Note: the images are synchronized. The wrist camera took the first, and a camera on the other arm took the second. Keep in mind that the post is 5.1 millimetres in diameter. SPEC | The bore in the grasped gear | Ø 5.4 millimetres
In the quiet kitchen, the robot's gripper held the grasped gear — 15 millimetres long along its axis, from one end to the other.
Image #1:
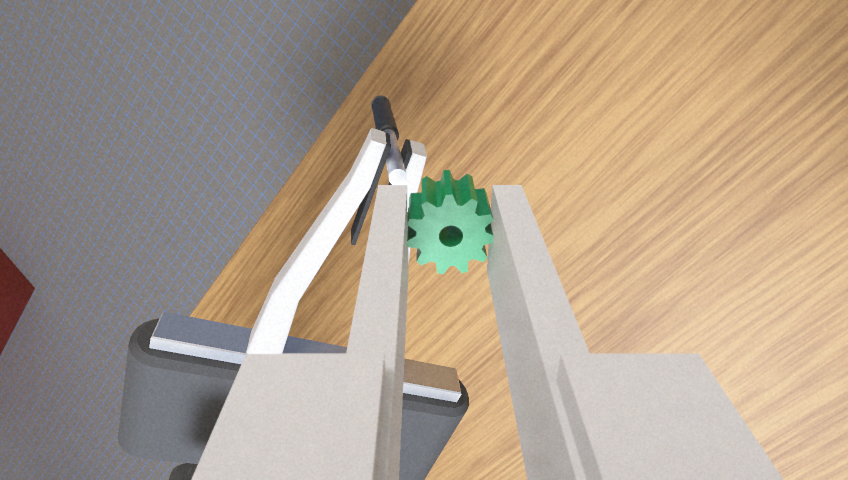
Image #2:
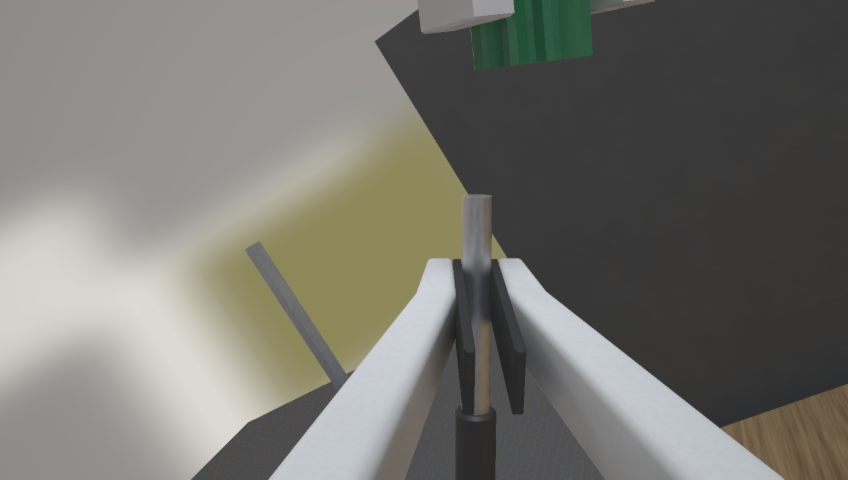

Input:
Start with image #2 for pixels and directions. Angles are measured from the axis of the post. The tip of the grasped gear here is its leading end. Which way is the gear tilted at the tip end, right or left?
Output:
Right

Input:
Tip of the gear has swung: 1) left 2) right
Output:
2

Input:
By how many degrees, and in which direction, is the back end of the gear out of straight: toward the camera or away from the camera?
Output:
4°, toward the camera

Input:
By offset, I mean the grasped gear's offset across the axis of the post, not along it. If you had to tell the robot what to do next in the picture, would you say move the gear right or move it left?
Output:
I'd say move it left.

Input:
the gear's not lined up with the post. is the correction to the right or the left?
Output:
to the left

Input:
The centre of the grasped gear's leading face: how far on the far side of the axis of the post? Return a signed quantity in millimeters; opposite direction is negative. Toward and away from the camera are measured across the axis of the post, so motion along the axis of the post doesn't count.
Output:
+4.9
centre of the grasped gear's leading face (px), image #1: (448, 208)
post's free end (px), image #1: (398, 177)
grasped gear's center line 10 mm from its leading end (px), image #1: (450, 226)
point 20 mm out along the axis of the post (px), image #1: (405, 207)
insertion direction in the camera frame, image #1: [-0.13, -0.46, 0.88]
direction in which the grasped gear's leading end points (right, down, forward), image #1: [0.00, -0.48, 0.88]
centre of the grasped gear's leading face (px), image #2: (532, 62)
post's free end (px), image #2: (477, 196)
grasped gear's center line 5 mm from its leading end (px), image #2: (530, 32)
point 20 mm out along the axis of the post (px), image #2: (478, 77)
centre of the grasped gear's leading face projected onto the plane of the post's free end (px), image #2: (530, 193)
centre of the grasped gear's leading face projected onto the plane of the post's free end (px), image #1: (434, 175)

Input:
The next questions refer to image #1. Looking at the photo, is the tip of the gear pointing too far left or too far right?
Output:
It's pointing too far right.

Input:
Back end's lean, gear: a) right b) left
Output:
b
